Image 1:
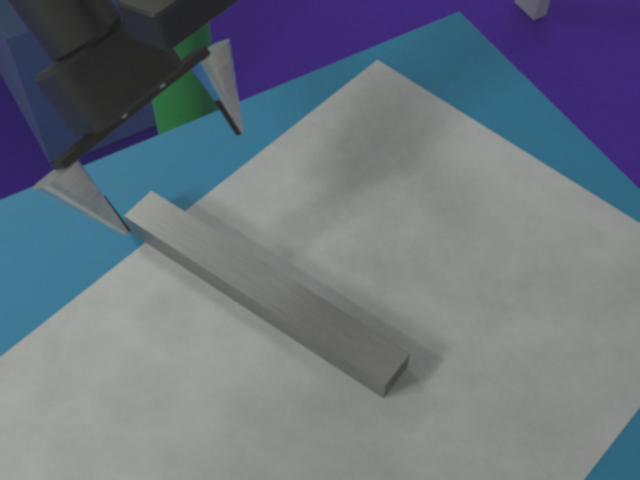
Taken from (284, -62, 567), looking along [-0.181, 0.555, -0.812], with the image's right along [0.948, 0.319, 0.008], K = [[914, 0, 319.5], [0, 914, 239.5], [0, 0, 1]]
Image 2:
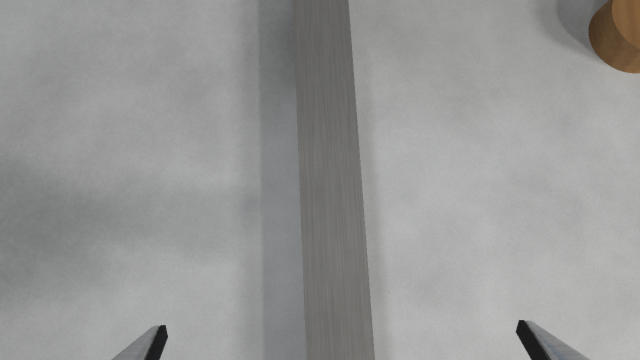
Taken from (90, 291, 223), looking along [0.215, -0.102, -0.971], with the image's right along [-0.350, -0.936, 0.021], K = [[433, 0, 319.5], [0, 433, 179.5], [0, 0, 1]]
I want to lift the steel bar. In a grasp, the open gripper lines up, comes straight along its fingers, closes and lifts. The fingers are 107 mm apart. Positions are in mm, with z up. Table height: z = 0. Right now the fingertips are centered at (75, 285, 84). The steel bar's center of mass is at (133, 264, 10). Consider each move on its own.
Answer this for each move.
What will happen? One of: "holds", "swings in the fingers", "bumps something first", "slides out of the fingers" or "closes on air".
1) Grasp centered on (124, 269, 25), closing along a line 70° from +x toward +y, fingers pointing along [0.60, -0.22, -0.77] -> closes on air
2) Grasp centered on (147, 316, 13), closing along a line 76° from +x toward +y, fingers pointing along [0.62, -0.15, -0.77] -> bumps something first
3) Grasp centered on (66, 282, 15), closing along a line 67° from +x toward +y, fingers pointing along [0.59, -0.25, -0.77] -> swings in the fingers
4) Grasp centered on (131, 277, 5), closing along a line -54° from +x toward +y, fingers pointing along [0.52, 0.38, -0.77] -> slides out of the fingers
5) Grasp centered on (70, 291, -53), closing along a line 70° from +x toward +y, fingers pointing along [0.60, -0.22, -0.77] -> bumps something first
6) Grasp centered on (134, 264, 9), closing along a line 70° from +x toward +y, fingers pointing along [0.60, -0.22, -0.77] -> holds
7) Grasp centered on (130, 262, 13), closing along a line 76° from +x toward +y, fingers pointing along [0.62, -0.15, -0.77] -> holds
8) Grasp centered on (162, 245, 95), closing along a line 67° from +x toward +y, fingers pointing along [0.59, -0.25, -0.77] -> closes on air
